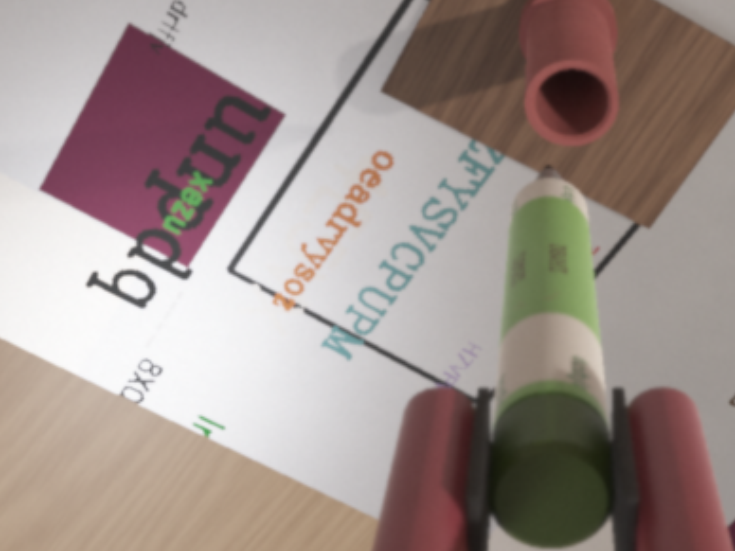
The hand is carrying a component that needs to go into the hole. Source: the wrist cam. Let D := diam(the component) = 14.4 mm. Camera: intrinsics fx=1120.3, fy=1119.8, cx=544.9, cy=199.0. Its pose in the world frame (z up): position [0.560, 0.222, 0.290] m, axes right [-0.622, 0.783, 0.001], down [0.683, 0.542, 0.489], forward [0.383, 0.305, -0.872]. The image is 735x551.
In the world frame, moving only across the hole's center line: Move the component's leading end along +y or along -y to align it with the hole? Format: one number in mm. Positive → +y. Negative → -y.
-3.2

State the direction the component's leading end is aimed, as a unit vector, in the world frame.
[0.13, 0.10, -0.99]

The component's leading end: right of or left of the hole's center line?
left

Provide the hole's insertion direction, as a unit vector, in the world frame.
[0.00, 0.00, -1.00]

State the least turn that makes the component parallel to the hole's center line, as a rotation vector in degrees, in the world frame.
[-6, 7, 0]

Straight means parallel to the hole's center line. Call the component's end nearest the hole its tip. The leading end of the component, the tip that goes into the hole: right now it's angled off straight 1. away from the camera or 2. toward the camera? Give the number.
1

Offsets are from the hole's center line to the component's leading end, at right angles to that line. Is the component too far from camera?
Yes

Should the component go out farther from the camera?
No
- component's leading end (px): (548, 167)
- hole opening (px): (571, 104)
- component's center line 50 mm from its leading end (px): (549, 260)
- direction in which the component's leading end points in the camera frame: [0.00, -0.34, 0.94]
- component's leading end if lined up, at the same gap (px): (572, 119)
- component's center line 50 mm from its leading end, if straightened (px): (549, 303)
